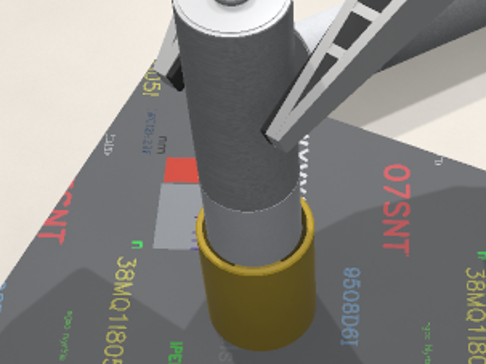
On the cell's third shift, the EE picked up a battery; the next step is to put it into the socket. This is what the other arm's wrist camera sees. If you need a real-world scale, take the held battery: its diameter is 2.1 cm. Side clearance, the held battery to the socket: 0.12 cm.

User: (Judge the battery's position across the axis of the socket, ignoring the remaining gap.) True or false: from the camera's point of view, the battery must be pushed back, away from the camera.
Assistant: True
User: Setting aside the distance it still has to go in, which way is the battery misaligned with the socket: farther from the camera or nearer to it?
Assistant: Nearer
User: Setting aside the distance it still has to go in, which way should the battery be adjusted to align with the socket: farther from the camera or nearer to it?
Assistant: Farther
